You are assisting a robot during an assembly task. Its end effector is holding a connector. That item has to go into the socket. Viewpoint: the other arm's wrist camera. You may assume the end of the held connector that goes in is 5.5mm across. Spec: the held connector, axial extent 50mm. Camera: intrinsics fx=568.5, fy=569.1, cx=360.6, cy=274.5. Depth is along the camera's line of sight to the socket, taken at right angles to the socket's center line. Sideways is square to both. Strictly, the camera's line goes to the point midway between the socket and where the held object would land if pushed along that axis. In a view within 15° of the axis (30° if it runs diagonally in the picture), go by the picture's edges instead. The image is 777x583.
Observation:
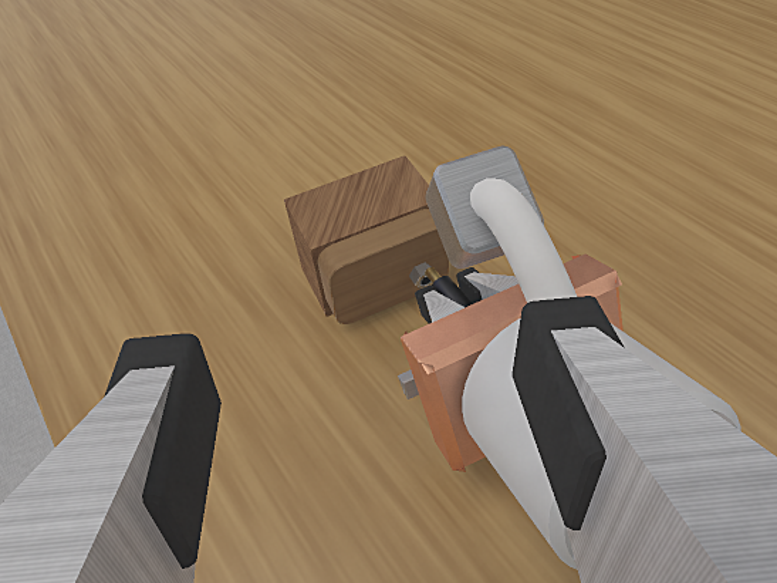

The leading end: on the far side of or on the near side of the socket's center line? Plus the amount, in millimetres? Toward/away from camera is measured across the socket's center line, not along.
8 mm to the near side
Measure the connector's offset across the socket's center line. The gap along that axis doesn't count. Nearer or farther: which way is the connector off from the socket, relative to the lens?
Nearer
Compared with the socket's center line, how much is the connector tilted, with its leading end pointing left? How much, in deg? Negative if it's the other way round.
3
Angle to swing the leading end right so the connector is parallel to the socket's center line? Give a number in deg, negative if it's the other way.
3
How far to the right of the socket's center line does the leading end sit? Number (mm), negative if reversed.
4
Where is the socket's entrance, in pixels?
[426, 280]
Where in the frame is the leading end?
[428, 269]
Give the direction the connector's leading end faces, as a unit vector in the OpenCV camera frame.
[-0.46, -0.66, 0.59]
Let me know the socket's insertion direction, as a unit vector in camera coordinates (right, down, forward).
[-0.41, -0.69, 0.60]
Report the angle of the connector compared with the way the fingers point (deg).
25
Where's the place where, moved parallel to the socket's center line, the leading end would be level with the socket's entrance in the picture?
[428, 269]
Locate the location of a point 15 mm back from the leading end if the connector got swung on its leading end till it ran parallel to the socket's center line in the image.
[443, 290]
